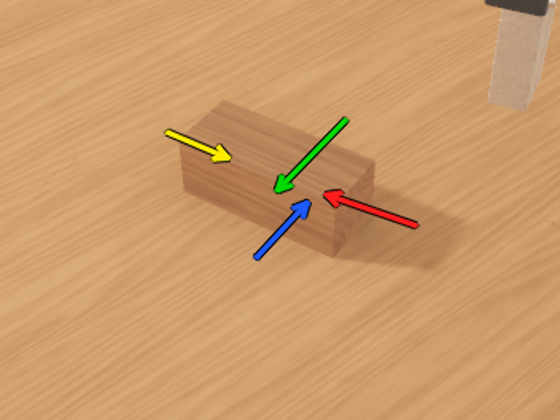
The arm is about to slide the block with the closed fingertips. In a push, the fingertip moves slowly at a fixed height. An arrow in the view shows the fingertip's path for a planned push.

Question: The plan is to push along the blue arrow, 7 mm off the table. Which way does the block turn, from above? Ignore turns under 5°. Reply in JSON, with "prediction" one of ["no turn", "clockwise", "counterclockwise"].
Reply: {"prediction": "counterclockwise"}
